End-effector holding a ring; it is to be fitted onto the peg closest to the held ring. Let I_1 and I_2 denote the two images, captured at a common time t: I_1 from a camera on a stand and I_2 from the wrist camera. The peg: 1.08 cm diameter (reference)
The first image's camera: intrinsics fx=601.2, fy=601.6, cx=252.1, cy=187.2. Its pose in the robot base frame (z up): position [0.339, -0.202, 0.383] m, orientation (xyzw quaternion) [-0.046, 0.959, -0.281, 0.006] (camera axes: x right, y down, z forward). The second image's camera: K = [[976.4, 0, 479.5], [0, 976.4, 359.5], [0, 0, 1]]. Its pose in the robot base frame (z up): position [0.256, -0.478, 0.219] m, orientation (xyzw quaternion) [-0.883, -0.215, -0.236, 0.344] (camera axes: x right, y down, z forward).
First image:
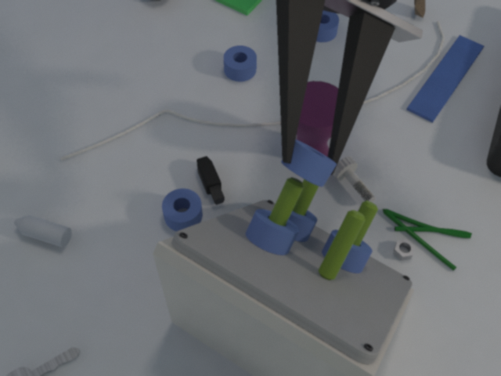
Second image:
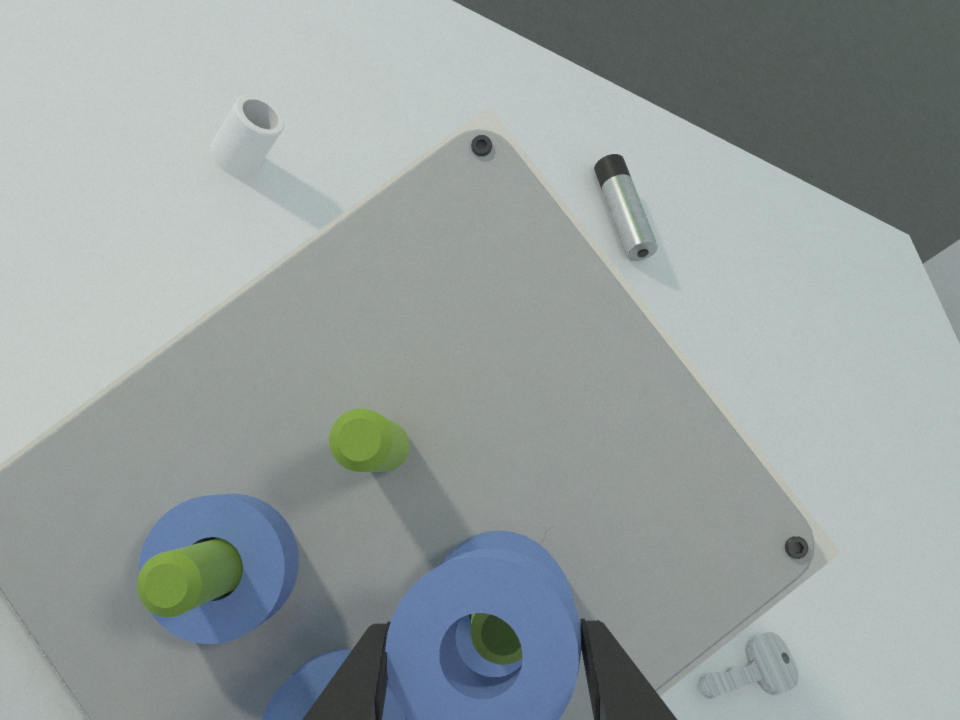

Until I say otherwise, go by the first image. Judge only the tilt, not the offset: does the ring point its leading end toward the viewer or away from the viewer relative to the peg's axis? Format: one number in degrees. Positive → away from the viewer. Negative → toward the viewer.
-5.0

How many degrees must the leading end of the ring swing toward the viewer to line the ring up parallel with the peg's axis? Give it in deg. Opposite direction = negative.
-5.0
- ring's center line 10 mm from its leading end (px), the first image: (310, 159)
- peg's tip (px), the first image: (296, 180)

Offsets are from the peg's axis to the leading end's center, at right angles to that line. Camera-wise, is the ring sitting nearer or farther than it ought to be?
farther

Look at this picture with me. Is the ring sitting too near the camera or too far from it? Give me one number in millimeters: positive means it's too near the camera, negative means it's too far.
-1.1 mm
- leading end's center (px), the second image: (493, 637)
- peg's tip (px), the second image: (503, 633)
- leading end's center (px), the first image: (301, 174)
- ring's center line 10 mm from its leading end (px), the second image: (485, 649)
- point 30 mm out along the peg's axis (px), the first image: (318, 132)
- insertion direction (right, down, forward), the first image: [-0.40, 0.88, 0.27]
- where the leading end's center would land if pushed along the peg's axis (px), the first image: (298, 180)
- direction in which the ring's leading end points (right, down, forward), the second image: [0.13, 0.11, 0.99]
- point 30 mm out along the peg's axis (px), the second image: (507, 670)

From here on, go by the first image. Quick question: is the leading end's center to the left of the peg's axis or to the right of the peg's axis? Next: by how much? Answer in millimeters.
right, 1.2 mm

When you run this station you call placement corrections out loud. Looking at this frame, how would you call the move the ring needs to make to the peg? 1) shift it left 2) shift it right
1
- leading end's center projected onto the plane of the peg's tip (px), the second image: (493, 633)
